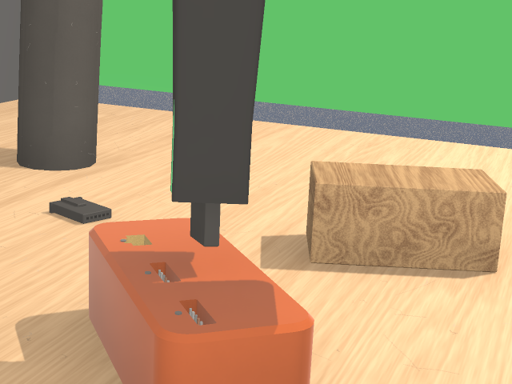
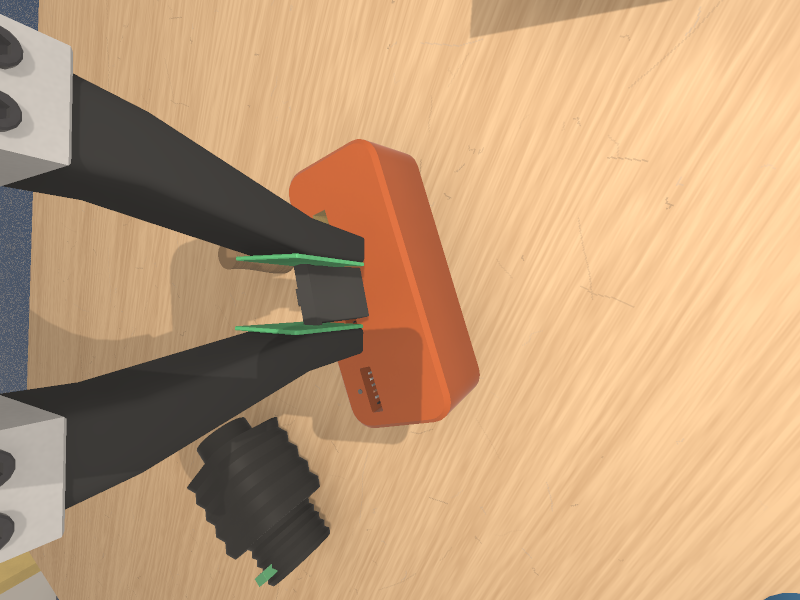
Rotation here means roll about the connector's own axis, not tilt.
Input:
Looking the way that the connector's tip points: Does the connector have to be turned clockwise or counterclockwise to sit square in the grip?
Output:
Clockwise

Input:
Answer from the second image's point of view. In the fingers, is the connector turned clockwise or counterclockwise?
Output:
Counterclockwise

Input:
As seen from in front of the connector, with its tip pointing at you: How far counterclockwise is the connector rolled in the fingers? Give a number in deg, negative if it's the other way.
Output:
-13

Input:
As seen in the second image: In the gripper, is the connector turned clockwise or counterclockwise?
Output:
Counterclockwise
